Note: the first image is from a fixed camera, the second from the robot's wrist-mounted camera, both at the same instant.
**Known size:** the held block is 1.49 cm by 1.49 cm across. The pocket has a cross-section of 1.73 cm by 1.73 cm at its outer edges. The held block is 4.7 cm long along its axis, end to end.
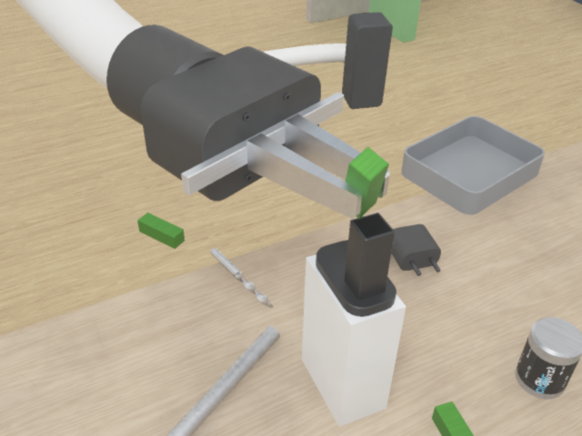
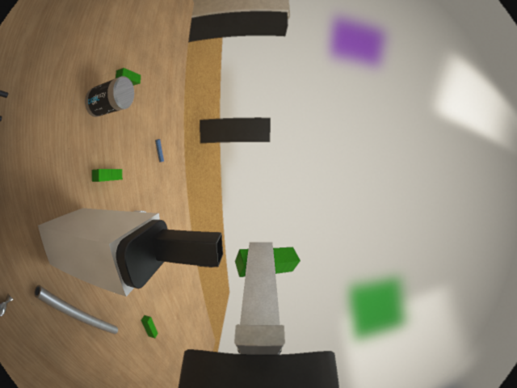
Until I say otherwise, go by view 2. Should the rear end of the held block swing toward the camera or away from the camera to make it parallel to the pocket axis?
toward

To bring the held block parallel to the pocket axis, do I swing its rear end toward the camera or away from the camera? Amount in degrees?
toward, 25°

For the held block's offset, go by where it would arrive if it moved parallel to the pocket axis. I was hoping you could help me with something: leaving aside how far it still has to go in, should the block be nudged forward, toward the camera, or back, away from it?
back

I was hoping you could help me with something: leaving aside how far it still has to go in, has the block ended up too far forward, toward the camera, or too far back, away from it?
forward

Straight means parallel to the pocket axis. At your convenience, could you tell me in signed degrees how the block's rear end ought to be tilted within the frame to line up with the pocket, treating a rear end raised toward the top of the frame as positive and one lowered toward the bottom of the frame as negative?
-3°

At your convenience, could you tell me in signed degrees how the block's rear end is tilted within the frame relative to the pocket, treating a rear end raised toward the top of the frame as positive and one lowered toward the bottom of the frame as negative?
+3°

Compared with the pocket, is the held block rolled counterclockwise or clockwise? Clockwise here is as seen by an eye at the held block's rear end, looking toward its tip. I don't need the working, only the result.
counterclockwise

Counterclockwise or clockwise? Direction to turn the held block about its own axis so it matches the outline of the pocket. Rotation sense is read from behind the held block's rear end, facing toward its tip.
clockwise

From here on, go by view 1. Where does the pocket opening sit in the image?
[372, 225]

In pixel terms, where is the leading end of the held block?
[358, 203]

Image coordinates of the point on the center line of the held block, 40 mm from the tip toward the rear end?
[367, 170]

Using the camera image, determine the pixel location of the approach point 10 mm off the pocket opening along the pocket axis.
[374, 212]

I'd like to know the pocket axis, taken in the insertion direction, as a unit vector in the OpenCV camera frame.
[-0.02, 0.77, 0.64]

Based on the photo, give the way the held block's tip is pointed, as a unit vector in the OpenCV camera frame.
[-0.03, 0.42, 0.91]

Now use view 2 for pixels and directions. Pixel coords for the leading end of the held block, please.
[238, 263]

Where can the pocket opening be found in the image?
[220, 249]

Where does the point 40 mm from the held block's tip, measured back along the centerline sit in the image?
[286, 259]

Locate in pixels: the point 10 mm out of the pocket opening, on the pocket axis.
[233, 249]

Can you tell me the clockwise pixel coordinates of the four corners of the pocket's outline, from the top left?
[221, 234], [222, 253], [218, 265], [216, 243]

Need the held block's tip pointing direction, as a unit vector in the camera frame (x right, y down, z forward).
[-0.91, -0.09, -0.41]

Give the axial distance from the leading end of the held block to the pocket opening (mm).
14.5 mm

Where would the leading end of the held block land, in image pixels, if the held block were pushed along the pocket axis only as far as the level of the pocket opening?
[219, 262]

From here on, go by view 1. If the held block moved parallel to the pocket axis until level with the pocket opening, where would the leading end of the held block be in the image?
[356, 222]
